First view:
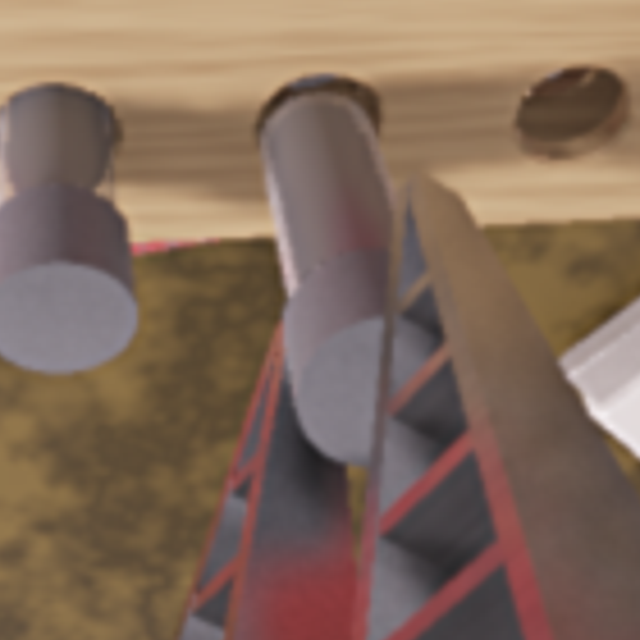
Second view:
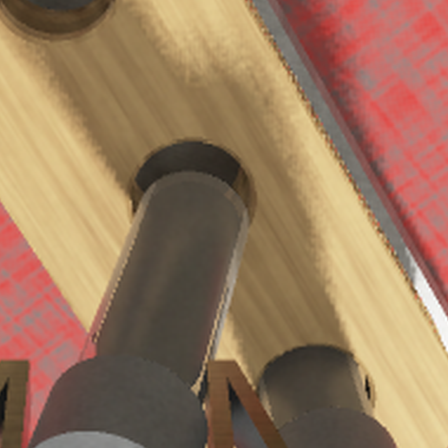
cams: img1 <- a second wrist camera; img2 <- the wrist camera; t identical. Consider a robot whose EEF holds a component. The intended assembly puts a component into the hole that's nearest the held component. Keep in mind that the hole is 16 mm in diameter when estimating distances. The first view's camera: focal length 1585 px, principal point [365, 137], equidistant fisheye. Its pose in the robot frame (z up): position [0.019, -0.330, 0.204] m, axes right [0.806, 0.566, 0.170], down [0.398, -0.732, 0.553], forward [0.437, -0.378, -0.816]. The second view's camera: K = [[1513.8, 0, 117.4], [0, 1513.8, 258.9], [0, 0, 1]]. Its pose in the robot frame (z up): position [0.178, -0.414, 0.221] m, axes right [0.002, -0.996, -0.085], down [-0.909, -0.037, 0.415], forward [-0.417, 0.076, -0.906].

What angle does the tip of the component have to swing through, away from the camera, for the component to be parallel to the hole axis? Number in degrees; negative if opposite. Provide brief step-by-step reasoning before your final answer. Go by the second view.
Tip at [194, 217]
30 mm back along its center line: [152, 346]
If it were straight, that would be at [207, 310]
The difference has a component of 32.2 px away from the camera
At about 8.14 px/mm, that's 32.2 / 8.14 = 4.0 mm
Its tail end leans asin(4.0 / 30) = 8° that way, so its tip points towards the camera
Final answer: 8

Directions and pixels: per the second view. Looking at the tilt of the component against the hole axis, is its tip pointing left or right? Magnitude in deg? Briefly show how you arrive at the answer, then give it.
Tip at [194, 217]
30 mm back along its center line: [152, 346]
If it were straight, that would be at [207, 310]
The difference has a component of 60.0 px left
At about 8.93 px/mm, that's 60.0 / 8.93 = 6.7 mm
Its tail end leans asin(6.7 / 30) = 13° that way, so its tip points right
Final answer: Right, 13 deg

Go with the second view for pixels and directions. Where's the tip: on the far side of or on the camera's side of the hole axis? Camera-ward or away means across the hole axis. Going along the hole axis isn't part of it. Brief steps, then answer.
The second view: tip at [194, 217], hole at [191, 200]
The first view: tip at [316, 141], hole at [321, 126]
Let g be the gap along the axis, d the offset away from the second view's camera, and s the offset to the right in the second view
s ≈ 0.1 mm
In the second view it looks 2.1 mm out along the axis: 0.34 g + 0.94 d = 2.1
In the first view it looks 1.8 mm out along the axis: 0.64 g - 0.45 d + 0.62 s = 1.8
Solving: g = 3.4 mm, d = 1.0 mm
Final answer: Far side
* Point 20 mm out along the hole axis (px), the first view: [344, 232]
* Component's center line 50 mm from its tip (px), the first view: [375, 352]
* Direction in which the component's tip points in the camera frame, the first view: [-0.14, -0.41, 0.90]
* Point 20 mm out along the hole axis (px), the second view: [198, 257]
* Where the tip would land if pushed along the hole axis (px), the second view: [193, 208]
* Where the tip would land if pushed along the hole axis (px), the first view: [313, 125]

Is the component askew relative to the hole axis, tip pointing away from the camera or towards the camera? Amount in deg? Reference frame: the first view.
Away, 15 deg

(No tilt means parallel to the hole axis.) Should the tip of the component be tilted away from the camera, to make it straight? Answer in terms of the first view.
No
